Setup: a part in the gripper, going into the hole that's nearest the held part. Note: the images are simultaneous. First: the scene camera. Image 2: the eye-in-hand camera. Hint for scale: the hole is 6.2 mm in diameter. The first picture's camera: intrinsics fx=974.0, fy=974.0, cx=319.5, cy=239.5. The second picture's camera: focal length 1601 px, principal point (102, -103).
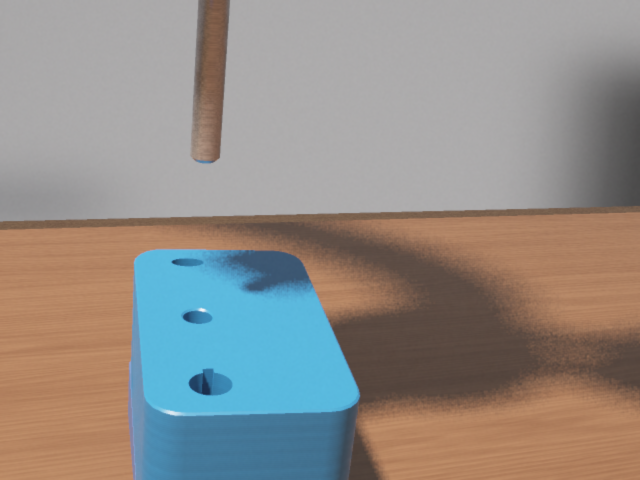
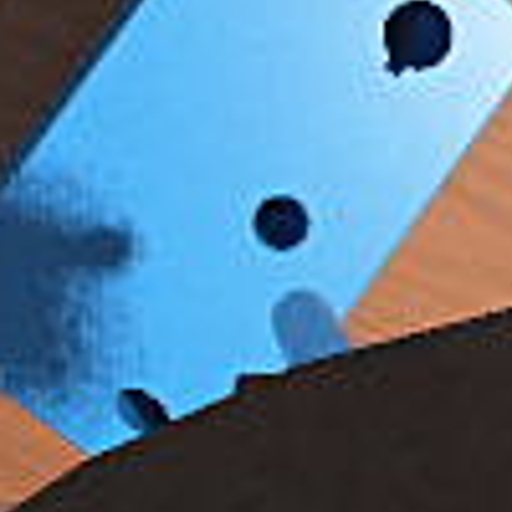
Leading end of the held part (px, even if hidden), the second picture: (302, 318)
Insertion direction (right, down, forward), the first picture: [-0.10, 0.92, 0.39]
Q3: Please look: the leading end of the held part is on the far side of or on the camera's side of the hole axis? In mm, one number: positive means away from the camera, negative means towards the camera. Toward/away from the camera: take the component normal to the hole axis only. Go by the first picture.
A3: 3
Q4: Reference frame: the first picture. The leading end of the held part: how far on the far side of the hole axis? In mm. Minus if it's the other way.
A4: 3
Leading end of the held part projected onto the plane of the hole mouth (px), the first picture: (195, 309)
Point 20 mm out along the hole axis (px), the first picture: (203, 228)
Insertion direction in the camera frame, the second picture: [0.00, 0.01, 1.00]
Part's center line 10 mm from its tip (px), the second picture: (316, 347)
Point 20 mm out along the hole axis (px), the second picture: (302, 261)
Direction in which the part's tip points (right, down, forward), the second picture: [0.00, 0.01, 1.00]
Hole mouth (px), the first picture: (197, 315)
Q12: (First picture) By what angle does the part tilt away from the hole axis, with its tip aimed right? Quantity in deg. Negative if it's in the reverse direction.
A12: 0
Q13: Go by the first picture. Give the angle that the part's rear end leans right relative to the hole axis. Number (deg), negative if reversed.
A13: 0
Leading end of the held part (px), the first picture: (204, 160)
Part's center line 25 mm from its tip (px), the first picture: (212, 35)
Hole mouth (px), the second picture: (280, 223)
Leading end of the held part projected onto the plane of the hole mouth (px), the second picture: (266, 245)
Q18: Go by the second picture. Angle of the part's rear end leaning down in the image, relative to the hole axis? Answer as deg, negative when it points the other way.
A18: 0
